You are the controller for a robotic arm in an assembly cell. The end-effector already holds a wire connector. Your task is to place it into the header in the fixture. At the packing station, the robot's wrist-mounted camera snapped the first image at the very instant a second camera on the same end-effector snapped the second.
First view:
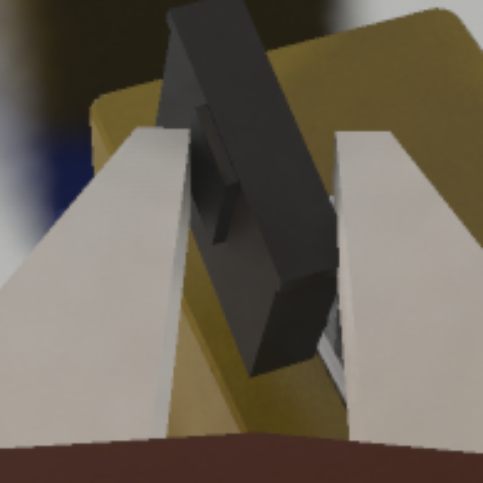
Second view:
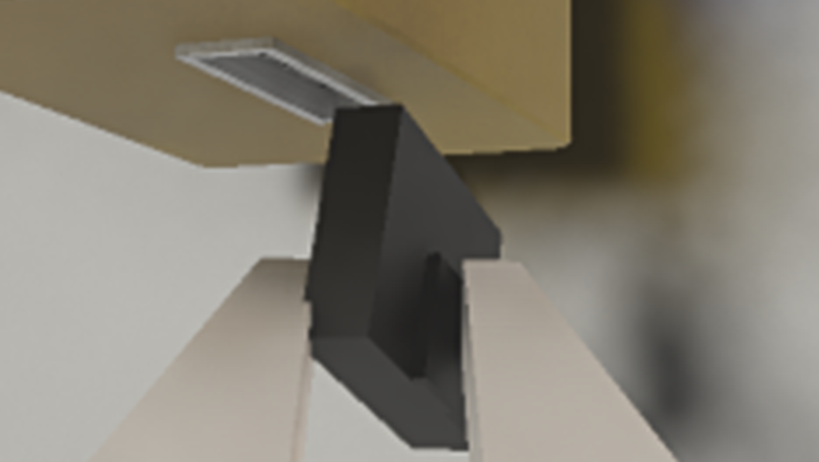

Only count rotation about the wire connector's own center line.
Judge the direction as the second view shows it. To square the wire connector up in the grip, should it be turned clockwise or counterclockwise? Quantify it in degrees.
Clockwise, 22°
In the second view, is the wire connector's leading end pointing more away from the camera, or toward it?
Away
